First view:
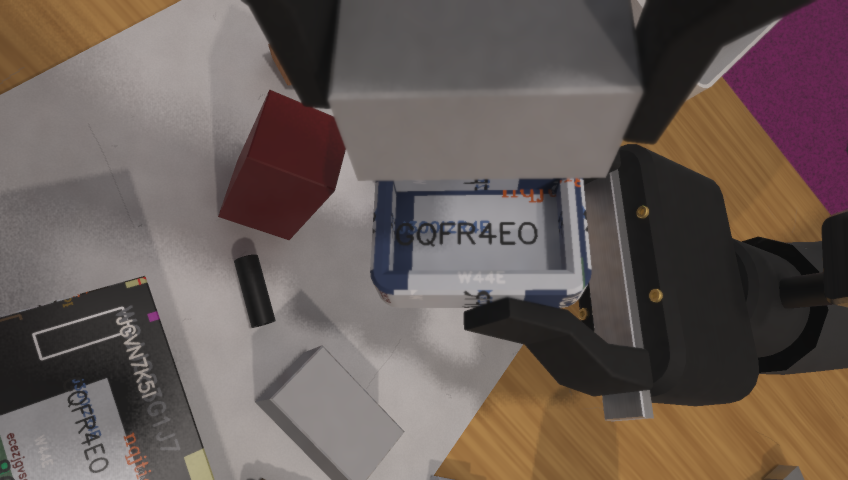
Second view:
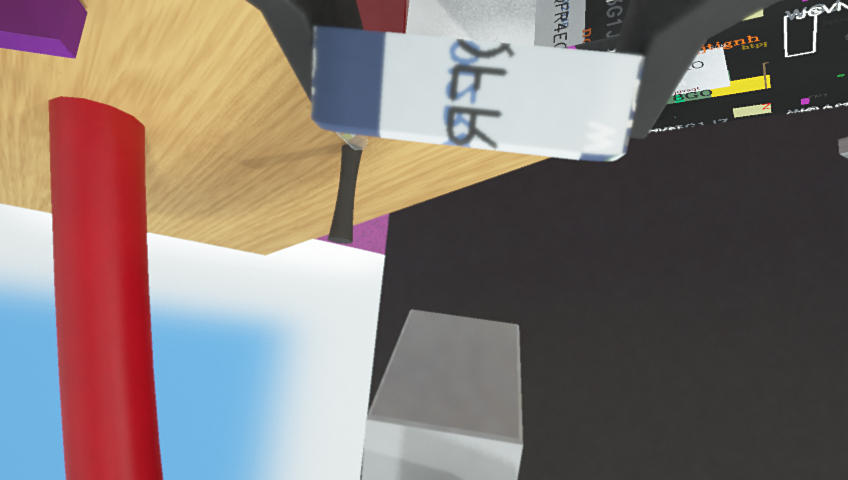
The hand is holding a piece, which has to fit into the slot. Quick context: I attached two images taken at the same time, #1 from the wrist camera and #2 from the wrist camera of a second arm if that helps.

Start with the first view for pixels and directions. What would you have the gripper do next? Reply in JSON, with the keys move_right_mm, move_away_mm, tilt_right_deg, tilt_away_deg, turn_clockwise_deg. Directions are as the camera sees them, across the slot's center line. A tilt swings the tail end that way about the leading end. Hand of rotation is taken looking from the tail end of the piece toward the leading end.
{"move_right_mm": 0.0, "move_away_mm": 0.5, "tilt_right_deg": 0, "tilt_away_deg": 0, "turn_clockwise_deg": 0}

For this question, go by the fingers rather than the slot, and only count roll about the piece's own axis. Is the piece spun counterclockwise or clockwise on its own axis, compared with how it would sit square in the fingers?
Counterclockwise
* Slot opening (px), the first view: (476, 220)
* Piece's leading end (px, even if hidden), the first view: (478, 120)
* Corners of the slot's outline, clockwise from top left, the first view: (392, 176), (560, 173), (567, 267), (388, 268)
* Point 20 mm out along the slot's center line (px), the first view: (477, 191)
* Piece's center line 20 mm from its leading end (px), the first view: (480, 64)
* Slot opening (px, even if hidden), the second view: (481, 124)
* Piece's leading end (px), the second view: (455, 361)
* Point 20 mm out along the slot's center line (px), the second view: (471, 214)
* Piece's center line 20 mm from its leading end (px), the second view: (447, 431)
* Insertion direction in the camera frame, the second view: [0.09, -0.95, -0.30]
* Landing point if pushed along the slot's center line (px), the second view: (484, 125)
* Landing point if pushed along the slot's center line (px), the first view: (476, 221)
